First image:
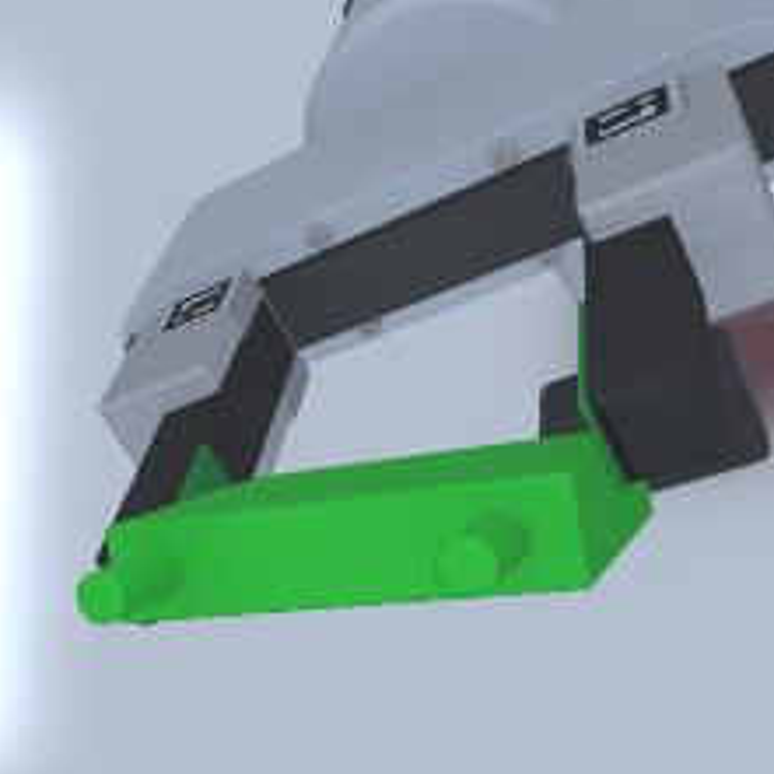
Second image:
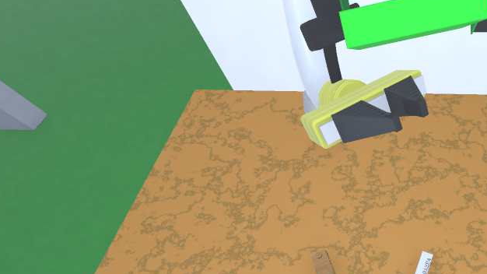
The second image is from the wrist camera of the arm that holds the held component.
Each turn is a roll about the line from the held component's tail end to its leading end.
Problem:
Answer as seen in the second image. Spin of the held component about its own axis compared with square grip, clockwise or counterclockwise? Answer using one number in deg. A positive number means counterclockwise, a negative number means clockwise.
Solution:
10.4
